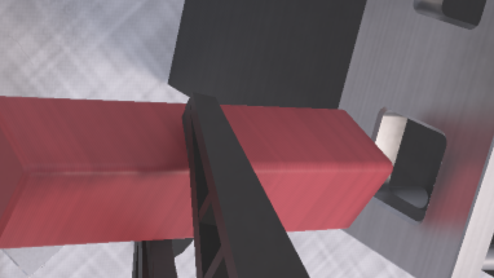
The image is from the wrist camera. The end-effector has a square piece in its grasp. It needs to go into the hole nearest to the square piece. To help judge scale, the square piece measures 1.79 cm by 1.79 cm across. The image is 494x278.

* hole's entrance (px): [400, 164]
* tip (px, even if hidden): [346, 169]
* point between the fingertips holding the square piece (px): [173, 159]
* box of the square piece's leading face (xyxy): [302, 112, 393, 226]
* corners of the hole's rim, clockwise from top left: [382, 107], [446, 136], [419, 224], [359, 189]
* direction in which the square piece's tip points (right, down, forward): [0.83, -0.01, 0.55]
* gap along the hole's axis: 10 mm
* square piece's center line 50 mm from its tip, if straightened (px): [126, 164]
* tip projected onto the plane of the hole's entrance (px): [382, 169]
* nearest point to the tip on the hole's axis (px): [363, 164]
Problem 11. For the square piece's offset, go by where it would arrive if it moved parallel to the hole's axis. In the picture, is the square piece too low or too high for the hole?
It's too low in the picture.
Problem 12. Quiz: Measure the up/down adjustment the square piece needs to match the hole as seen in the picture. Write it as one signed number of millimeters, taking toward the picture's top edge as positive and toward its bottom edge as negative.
+1 mm
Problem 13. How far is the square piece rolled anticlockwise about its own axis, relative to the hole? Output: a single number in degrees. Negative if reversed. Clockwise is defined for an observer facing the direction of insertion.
-22
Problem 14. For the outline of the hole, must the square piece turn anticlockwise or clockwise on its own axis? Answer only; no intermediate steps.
anticlockwise
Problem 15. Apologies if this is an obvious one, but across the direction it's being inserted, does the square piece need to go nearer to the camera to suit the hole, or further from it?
nearer
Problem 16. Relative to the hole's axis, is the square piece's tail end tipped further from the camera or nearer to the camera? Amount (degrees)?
nearer, 9°
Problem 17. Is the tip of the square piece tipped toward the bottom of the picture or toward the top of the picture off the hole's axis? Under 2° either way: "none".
none
